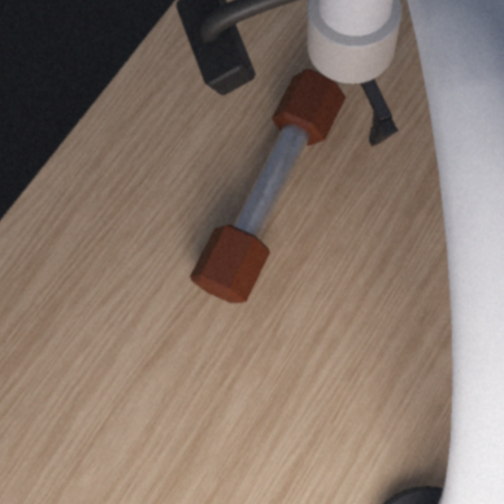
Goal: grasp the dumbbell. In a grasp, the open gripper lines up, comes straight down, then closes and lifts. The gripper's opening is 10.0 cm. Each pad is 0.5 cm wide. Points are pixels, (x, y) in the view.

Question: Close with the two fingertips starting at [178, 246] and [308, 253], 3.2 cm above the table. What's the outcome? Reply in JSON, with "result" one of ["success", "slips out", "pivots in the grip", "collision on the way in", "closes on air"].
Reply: {"result": "slips out"}
